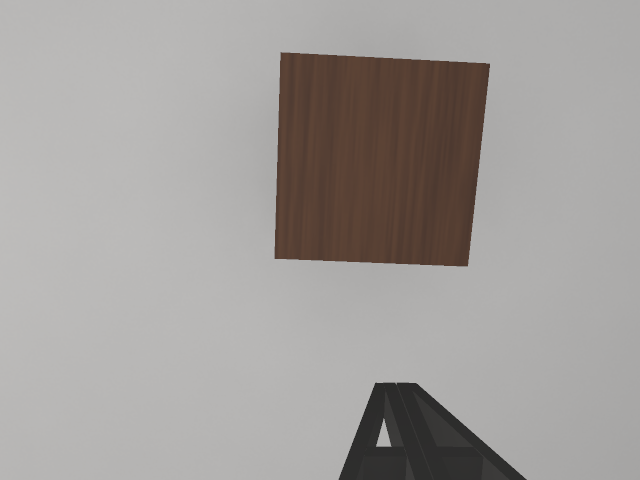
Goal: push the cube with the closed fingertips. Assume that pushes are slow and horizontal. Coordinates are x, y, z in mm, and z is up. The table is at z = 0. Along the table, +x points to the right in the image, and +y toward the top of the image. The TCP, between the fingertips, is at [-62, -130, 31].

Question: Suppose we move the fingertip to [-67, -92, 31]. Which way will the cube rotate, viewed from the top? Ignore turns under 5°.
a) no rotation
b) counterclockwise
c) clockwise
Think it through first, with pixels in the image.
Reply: The push goes from [395, 396] to [376, 215].
In the image, it goes mostly up.
The center of mass is at [366, 161]. Projected to the push's height, it's at [374, 163].
The push's line passes through the center of mass.
Pushing up, through the center of mass, slides it with almost no turn.
Answer: a
